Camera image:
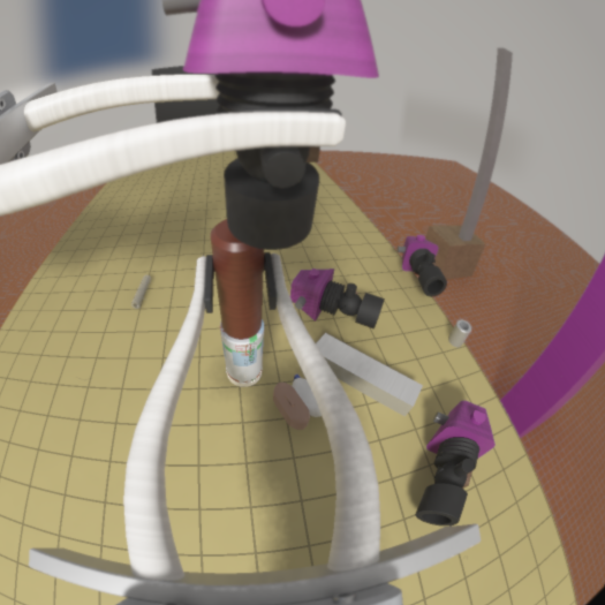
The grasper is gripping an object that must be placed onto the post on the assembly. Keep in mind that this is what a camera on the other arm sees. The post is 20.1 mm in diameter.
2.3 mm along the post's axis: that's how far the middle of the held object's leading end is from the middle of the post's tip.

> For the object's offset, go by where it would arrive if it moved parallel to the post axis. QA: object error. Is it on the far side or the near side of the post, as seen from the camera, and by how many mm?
Far side, 2.5 mm

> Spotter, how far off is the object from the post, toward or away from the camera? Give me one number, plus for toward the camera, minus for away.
-2.5 mm

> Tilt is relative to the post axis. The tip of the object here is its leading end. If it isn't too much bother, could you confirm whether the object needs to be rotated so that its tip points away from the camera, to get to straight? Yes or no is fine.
No
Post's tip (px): (237, 229)
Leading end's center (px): (269, 220)
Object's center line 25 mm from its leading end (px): (272, 159)
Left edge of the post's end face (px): (215, 229)
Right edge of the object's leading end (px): (311, 220)
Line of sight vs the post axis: 53 deg
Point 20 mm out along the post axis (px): (235, 180)
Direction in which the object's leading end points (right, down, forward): [0.02, 0.67, 0.74]
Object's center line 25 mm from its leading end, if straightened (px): (271, 156)
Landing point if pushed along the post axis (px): (269, 225)
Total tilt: 4 deg
